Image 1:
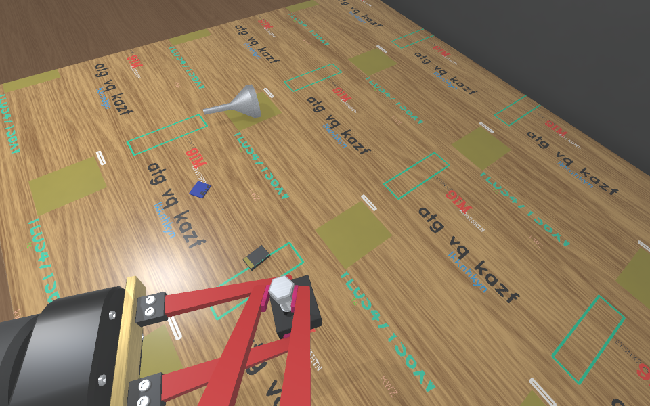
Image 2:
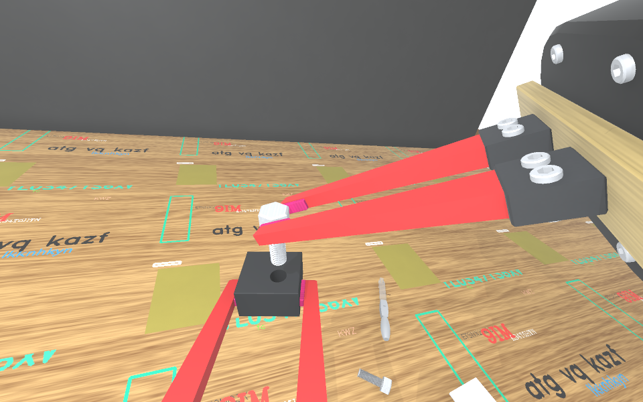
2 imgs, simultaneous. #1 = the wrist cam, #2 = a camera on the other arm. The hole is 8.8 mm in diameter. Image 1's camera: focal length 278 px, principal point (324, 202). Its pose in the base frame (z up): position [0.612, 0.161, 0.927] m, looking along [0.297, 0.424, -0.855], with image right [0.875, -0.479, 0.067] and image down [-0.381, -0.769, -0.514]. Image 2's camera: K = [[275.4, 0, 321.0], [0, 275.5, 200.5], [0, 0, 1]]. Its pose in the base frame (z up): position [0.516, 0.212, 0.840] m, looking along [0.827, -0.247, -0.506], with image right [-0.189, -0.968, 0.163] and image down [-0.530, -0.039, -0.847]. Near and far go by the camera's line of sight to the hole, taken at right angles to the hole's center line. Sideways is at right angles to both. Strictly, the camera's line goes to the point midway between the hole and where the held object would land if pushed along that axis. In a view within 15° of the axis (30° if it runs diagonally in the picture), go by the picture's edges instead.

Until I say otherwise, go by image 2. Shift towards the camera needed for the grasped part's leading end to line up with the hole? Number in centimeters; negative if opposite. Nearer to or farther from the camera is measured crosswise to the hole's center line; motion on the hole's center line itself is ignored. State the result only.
-0.1
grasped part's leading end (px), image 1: (287, 305)
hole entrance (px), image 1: (289, 309)
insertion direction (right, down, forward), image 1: [0.01, 0.63, 0.78]
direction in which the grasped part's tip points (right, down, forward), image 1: [0.01, 0.63, 0.78]
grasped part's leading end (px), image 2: (278, 260)
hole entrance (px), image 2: (278, 275)
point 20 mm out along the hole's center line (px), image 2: (275, 247)
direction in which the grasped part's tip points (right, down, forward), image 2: [-0.01, 0.84, 0.54]
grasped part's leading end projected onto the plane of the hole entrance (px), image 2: (280, 276)
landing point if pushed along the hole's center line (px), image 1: (289, 311)
